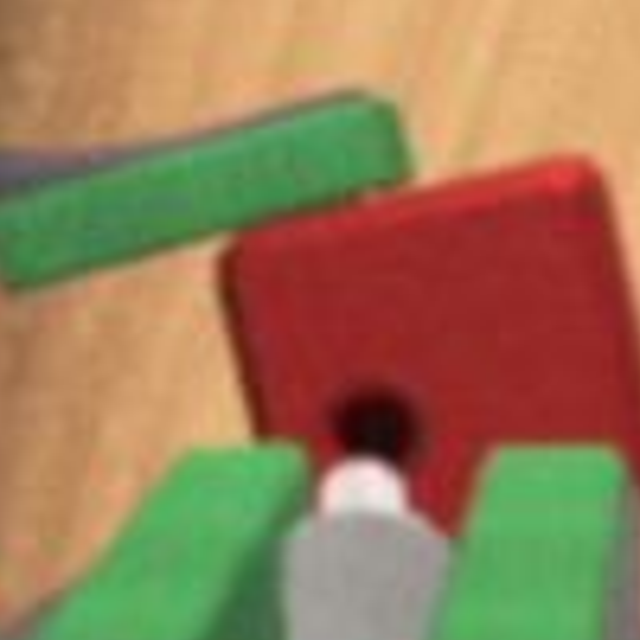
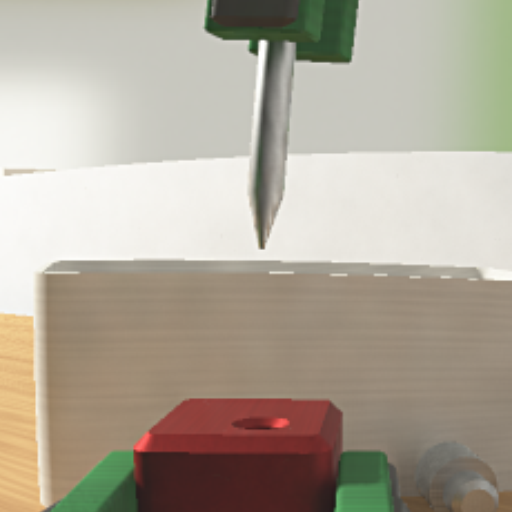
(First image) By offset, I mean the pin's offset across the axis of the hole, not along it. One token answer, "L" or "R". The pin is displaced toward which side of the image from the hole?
R
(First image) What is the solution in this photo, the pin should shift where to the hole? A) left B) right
A
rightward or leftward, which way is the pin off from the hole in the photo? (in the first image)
rightward
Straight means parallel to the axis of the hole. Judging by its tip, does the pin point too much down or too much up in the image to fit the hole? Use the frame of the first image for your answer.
up
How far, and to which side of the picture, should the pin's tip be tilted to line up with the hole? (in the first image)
8° to the right
